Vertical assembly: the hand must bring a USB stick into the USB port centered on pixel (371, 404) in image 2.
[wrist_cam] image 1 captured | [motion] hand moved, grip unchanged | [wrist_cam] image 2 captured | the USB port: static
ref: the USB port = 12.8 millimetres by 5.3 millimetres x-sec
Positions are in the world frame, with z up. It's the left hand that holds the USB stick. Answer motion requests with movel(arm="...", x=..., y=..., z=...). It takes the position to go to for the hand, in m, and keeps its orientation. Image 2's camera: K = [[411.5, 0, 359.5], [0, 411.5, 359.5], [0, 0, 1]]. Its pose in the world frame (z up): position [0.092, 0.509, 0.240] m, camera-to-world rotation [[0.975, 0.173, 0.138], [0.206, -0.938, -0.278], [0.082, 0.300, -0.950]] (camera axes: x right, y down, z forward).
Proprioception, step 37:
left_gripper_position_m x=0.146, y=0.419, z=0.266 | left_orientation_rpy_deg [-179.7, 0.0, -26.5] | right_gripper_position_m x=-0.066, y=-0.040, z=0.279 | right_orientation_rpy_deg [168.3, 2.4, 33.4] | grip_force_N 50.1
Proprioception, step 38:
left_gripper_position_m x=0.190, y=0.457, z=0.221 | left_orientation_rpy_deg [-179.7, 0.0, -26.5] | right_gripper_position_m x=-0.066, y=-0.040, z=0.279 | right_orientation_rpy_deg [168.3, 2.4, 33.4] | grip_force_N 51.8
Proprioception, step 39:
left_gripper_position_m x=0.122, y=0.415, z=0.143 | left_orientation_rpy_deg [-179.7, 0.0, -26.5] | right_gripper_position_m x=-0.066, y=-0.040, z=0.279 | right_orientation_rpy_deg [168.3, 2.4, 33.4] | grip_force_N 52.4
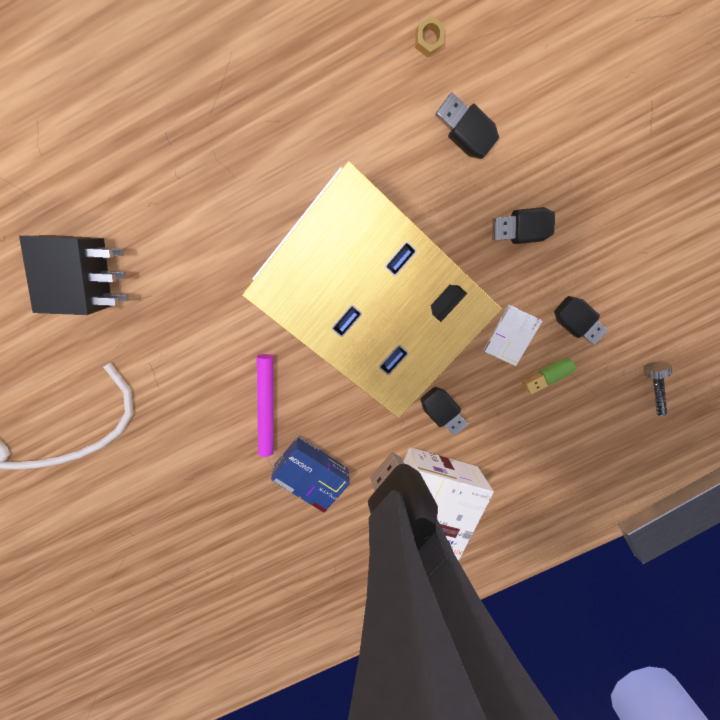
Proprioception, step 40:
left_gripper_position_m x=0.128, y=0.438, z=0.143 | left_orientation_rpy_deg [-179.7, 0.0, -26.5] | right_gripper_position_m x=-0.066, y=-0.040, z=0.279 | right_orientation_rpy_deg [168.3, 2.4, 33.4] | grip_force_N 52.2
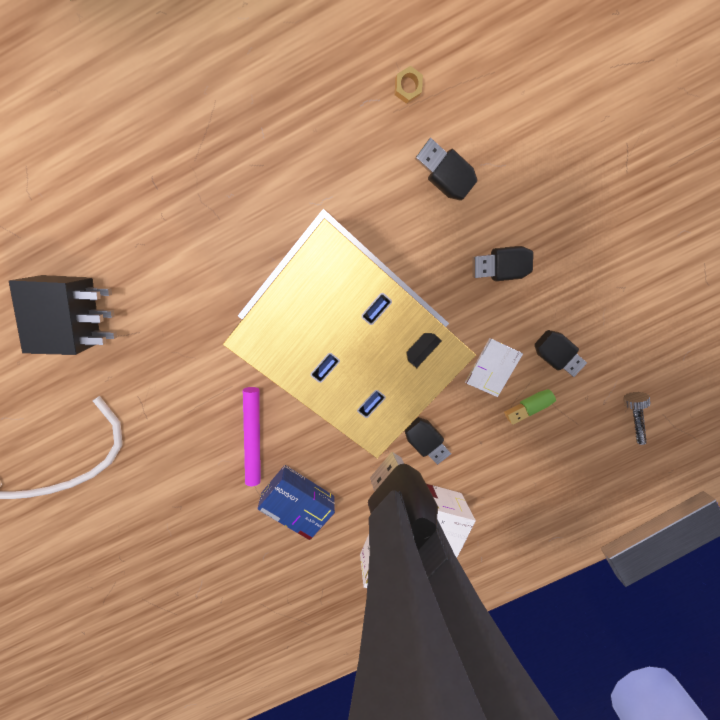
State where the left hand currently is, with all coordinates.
x=0.128, y=0.438, z=0.143

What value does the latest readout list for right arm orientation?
[168.3, 2.4, 33.4]

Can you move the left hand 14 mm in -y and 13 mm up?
movel(arm="left", x=0.128, y=0.424, z=0.156)

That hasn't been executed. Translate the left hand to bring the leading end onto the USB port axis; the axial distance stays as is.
movel(arm="left", x=0.129, y=0.439, z=0.143)
